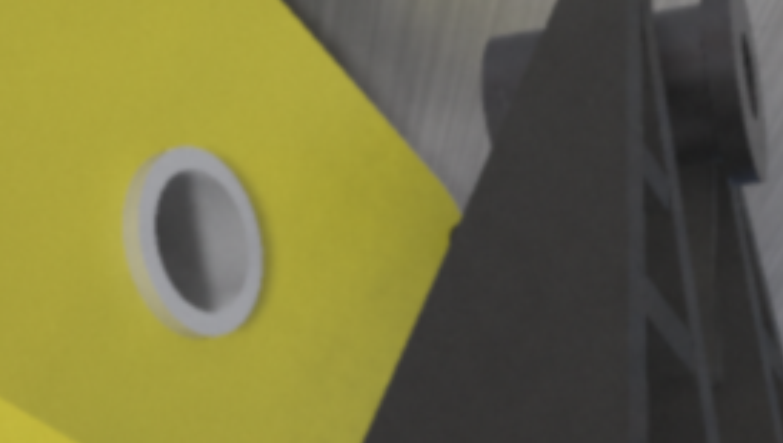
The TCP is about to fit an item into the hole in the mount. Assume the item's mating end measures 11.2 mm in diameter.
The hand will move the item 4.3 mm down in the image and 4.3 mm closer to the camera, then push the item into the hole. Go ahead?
No. That move goes the wrong way. Tilt the item's rear end 5° up in the image and 7° closer to the camera, pivoting on its leading end. Shift the item 4.3 mm down in the image and 4.3 mm farther from the camera. Then push it straight in.
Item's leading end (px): [506, 112]
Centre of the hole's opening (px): [203, 240]
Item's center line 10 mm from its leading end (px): [641, 92]
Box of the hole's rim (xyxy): [154, 168, 248, 312]
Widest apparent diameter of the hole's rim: 146 px
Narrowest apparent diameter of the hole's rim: 90 px
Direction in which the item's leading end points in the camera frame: [-0.98, 0.14, 0.17]
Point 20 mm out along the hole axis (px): [420, 191]
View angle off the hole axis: 54°
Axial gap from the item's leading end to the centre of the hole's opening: 30.3 mm
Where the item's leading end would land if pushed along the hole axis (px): [157, 196]
